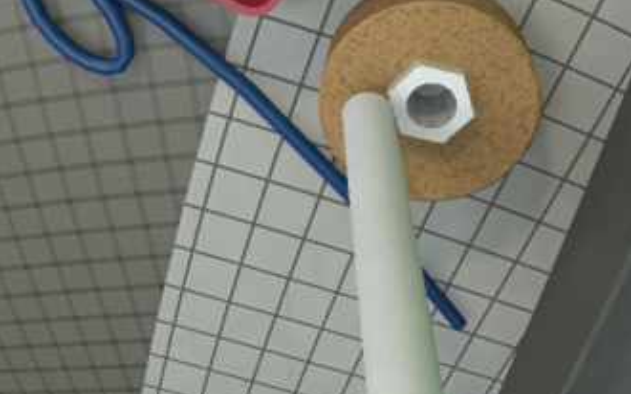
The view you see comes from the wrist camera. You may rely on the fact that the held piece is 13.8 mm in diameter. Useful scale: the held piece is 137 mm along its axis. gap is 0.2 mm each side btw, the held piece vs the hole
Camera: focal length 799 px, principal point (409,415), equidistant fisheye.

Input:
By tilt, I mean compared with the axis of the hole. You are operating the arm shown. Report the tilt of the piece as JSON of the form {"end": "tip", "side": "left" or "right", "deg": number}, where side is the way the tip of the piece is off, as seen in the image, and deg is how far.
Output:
{"end": "tip", "side": "left", "deg": 6}
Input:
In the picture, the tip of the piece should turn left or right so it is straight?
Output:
right
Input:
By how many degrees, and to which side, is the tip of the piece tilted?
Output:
6° to the left
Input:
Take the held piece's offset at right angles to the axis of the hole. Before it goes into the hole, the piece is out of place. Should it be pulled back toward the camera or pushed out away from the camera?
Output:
Pulled back
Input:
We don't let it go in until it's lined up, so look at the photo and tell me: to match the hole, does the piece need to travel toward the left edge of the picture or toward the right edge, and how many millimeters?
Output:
Toward the right edge, 18 mm
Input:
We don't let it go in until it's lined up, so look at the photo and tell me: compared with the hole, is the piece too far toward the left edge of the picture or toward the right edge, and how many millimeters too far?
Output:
Toward the left edge, 18 mm
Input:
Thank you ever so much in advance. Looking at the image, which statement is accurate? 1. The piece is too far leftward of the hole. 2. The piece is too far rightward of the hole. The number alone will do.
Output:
1
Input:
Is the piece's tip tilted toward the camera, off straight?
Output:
Yes.
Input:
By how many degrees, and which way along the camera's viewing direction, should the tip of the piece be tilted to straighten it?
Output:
5° away from the camera
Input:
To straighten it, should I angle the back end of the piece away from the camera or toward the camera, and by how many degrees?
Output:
Toward the camera, 5 degrees
